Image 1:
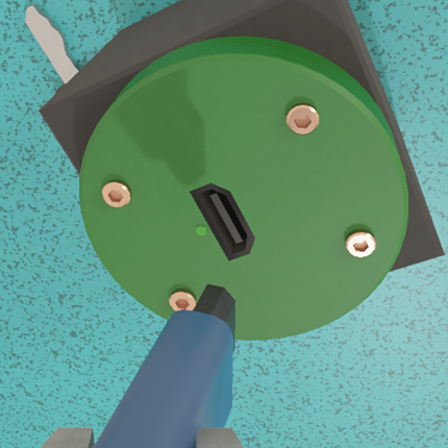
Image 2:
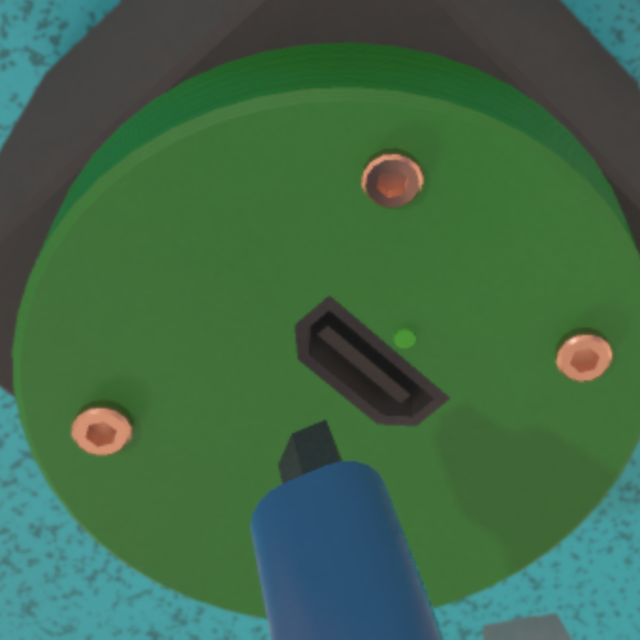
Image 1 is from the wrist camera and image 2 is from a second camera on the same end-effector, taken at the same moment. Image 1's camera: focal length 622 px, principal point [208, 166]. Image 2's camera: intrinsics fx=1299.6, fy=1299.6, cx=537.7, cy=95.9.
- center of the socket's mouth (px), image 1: [226, 221]
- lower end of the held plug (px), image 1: [221, 321]
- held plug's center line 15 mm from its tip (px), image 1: [187, 393]
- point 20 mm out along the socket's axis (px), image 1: [212, 287]
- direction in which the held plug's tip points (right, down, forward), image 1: [0.33, -0.44, 0.83]
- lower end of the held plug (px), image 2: [326, 500]
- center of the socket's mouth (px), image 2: [364, 370]
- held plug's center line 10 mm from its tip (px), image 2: [349, 584]
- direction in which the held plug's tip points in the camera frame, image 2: [-0.31, -0.31, 0.90]
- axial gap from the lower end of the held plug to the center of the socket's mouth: 22.4 mm
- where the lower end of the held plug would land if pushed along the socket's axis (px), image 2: [331, 337]
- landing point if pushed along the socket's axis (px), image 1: [235, 241]
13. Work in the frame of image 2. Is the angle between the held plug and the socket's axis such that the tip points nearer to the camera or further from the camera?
further
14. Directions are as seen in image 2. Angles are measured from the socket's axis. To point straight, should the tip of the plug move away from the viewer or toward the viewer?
toward
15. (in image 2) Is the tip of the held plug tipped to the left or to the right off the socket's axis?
left
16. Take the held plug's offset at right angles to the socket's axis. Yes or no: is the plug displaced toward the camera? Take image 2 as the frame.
Yes
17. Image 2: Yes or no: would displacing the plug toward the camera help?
No
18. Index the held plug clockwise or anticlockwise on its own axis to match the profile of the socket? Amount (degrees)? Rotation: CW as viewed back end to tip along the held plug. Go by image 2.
anticlockwise, 26.8 degrees
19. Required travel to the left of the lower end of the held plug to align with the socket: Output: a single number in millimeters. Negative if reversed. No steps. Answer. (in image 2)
-3.1
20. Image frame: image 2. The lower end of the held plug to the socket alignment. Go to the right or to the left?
right
